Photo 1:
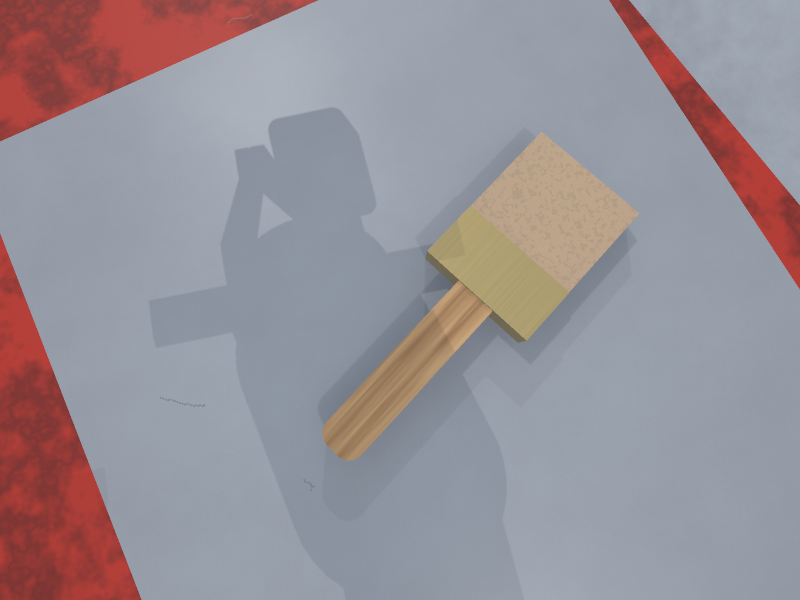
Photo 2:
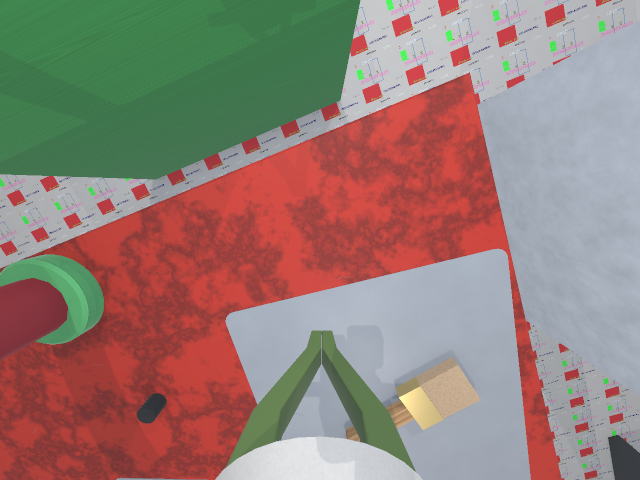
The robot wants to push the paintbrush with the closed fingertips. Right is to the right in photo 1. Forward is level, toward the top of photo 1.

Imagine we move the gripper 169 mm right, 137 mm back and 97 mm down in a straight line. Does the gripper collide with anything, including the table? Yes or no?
Yes
